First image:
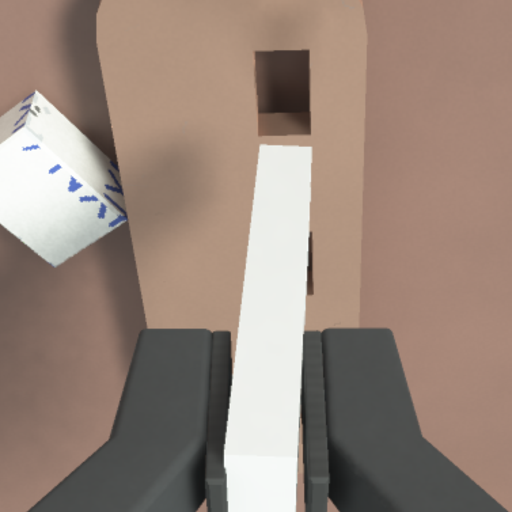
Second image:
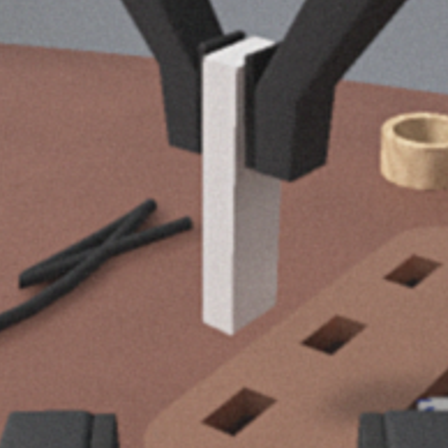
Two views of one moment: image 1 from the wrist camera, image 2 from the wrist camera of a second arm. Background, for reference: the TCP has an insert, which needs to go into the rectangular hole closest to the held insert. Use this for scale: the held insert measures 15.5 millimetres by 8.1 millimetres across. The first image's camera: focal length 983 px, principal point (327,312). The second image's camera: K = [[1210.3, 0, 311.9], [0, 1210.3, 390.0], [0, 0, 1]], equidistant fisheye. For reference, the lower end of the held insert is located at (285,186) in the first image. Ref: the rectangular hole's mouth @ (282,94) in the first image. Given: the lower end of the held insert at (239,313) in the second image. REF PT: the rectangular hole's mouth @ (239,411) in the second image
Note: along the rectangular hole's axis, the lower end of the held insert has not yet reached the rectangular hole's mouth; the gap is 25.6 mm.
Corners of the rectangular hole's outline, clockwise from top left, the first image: (252,51), (309,49), (311,134), (257,136)

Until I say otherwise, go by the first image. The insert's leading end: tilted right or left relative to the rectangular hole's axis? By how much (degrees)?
Right, 3 degrees

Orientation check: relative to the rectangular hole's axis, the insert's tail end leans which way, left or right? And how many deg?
Left, 3 degrees
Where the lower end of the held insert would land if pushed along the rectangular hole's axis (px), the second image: (243,407)

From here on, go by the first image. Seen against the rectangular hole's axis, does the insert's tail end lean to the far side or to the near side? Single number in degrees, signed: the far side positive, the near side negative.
0

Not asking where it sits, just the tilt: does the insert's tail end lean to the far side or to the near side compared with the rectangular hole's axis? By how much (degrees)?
0 degrees

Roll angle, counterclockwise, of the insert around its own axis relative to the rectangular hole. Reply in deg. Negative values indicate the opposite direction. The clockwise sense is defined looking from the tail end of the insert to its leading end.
-2

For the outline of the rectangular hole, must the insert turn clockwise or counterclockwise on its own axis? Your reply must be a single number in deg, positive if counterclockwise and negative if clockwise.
2
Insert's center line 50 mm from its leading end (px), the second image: (244,103)

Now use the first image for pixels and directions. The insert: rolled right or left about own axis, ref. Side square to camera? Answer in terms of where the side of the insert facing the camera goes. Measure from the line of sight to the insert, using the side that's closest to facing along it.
Left
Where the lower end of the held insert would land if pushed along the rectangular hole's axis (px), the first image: (283,102)
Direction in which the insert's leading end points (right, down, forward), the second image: [-0.05, 0.80, 0.60]
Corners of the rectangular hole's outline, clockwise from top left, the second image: (199,422), (244,386), (278,400), (233,437)
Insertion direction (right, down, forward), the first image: [-0.05, -0.69, 0.73]
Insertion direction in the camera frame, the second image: [0.00, 0.82, 0.57]
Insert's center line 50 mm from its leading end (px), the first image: (266,424)

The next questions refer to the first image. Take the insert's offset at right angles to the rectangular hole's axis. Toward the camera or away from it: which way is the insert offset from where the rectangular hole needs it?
Away

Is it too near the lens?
No
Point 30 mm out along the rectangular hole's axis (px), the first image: (285,195)
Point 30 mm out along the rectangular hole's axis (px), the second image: (235,298)
